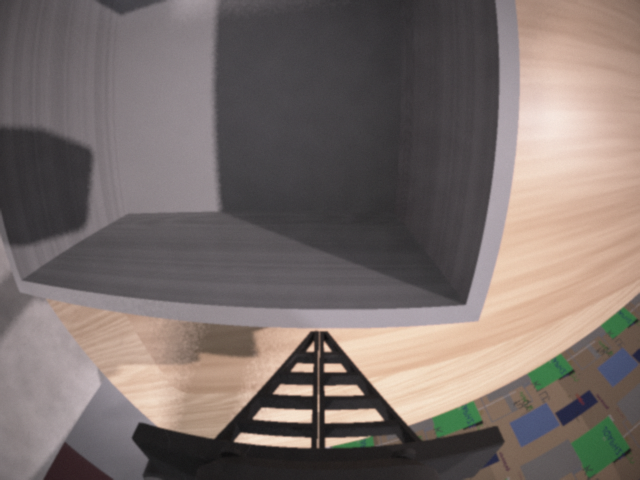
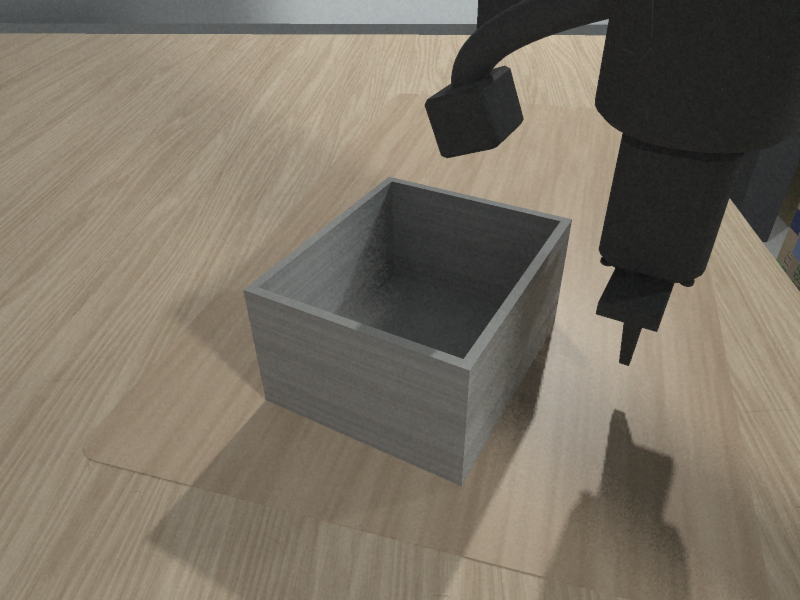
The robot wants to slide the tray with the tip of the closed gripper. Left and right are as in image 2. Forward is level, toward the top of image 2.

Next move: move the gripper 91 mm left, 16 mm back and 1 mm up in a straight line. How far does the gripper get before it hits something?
About 46 mm
